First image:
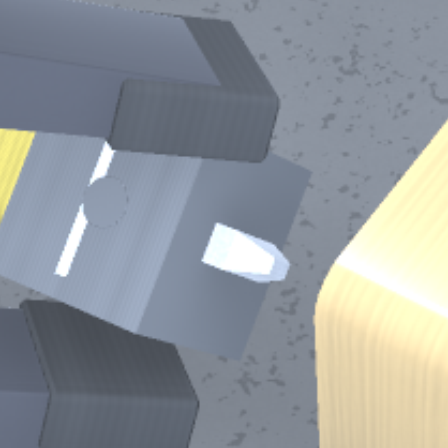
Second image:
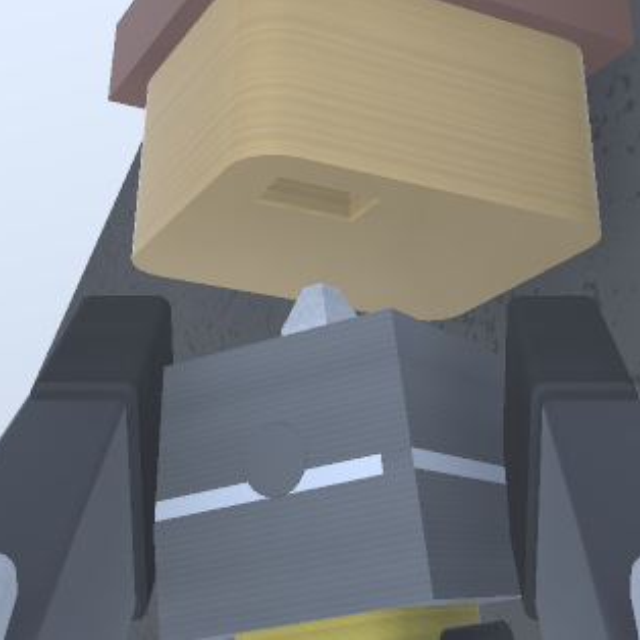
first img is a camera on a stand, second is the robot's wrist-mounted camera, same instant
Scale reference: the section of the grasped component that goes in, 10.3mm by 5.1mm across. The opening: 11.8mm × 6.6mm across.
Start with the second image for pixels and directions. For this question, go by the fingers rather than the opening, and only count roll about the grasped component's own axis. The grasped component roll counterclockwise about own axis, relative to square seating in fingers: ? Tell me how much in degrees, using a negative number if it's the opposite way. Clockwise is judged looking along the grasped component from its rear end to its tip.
26
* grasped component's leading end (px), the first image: (279, 269)
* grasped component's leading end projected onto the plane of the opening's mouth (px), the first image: (351, 305)
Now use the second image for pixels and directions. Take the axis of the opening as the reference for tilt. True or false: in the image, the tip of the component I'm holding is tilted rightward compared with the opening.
False
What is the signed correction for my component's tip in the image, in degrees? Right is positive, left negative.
8°
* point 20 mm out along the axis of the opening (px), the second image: (313, 380)
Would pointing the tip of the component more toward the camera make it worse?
Yes
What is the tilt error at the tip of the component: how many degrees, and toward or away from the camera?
3° toward the camera
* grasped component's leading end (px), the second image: (322, 289)
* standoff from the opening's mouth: 10.5 mm
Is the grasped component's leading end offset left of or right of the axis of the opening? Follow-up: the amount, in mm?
right, 0.8 mm
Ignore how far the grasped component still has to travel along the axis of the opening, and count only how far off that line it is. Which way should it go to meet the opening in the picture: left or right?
Left
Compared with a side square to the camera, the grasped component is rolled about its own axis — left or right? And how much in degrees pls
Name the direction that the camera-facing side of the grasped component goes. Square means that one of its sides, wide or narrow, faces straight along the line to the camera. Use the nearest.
left, 26 deg
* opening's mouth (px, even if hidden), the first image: (355, 298)
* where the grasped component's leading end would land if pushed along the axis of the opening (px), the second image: (323, 198)
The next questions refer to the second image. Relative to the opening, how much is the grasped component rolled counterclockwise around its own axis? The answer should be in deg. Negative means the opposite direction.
-35
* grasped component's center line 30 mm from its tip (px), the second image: (358, 593)
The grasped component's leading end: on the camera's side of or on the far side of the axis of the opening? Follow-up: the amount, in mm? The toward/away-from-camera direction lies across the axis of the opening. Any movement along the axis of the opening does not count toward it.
camera's side, 0.7 mm
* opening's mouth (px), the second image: (316, 200)
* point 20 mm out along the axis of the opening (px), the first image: (220, 230)
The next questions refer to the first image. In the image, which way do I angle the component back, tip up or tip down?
Tip down
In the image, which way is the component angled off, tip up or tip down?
Tip up
